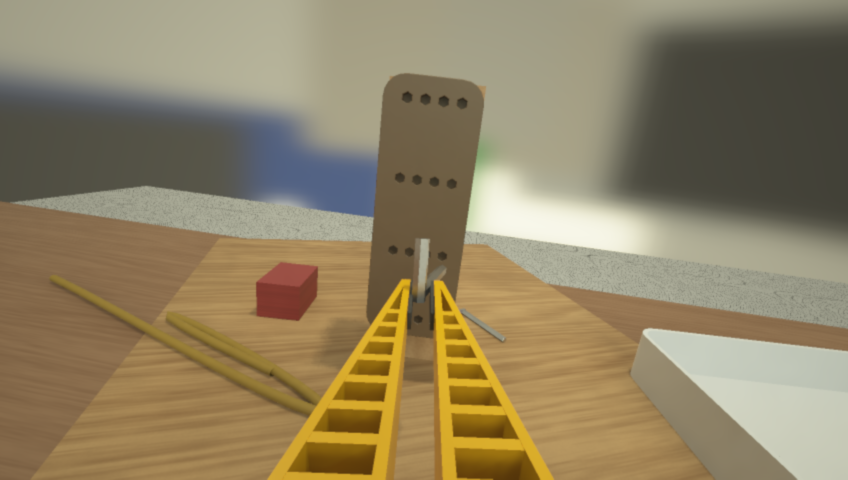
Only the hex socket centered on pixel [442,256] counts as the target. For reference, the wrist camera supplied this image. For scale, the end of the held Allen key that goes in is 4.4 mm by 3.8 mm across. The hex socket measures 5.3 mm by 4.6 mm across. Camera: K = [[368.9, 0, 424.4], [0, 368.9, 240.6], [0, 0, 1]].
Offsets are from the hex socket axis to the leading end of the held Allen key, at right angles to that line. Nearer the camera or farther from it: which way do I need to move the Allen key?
Farther from it.
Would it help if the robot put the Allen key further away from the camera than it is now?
Yes
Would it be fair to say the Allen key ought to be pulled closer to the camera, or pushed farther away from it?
pushed
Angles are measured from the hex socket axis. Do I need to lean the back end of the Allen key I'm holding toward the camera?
No.
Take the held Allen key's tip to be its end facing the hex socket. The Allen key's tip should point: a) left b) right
a
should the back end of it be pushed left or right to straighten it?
right
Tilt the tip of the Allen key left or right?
Left
